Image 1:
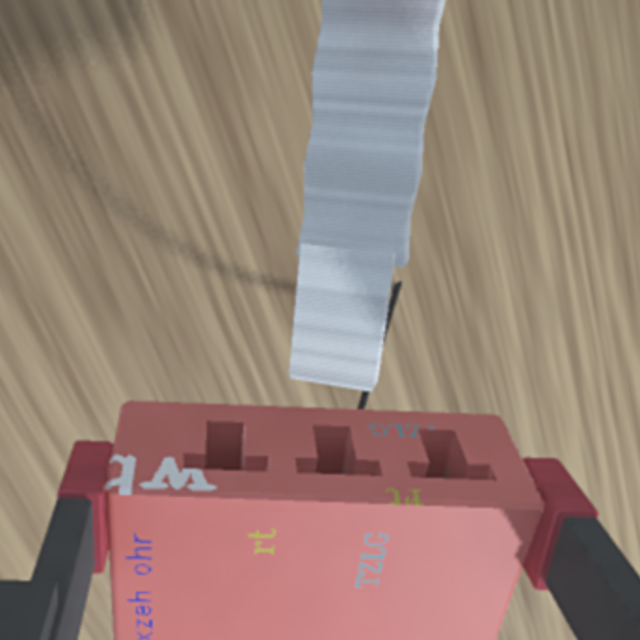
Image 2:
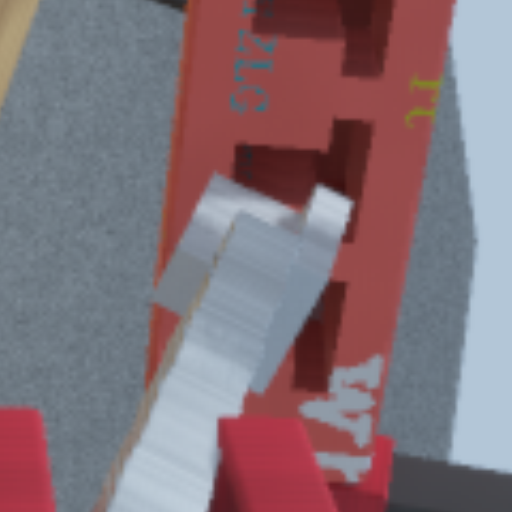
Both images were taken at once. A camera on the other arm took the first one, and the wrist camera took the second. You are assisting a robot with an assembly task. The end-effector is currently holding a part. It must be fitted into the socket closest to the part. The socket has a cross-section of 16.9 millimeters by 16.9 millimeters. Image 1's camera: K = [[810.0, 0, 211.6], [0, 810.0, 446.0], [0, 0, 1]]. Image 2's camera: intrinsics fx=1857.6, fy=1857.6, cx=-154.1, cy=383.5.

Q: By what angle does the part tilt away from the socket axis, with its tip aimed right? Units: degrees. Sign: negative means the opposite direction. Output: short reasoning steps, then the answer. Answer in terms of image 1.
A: Tip at (338, 371)
50 mm back along its center line: (371, 95)
If it were straight, that would be at (379, 103)
The difference has a component of 8.8 px left
At about 6.12 px/mm, that's 8.8 / 6.12 = 1.4 mm
Its rear end leans asin(1.4 / 50) = 2° that way, so its tip points right
Final answer: 2

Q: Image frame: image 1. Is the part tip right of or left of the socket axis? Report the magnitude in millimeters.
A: left, 1.7 mm

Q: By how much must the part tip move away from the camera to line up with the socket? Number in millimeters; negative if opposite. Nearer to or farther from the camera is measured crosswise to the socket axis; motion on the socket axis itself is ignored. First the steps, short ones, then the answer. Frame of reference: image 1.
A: Image 1: tip at (338, 371), socket at (335, 449)
Image 2: tip at (262, 224), socket at (297, 177)
Let g be the gap along the axis, d the offset away from image 1's camera, and s the offset to the right in image 1
s ≈ -1.7 mm
In image 1 it looks 15.3 mm out along the axis: 0.81 g + 0.58 d = 15.3
In image 2 it looks -4.8 mm across the axis (right is positive): -0.91 d + 0.4 s = -4.8
Solving: g = 15.6 mm, d = 4.5 mm
Final answer: -4.5

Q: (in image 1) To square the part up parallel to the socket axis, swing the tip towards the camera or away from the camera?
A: away

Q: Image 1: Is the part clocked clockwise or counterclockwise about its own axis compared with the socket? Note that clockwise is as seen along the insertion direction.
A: clockwise

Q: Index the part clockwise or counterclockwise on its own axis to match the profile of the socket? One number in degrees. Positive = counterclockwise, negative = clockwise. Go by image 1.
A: 19
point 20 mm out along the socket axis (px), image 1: (348, 364)
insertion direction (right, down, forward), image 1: [-0.04, 0.81, 0.59]
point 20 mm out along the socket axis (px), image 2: (303, 236)
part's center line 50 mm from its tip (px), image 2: (189, 400)
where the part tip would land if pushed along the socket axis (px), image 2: (260, 179)
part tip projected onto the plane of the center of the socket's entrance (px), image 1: (329, 435)

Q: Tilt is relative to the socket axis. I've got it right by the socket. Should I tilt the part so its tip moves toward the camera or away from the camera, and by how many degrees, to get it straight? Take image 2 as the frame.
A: Tip toward the camera, 2°

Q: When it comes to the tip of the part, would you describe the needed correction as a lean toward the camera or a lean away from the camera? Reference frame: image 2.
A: Toward
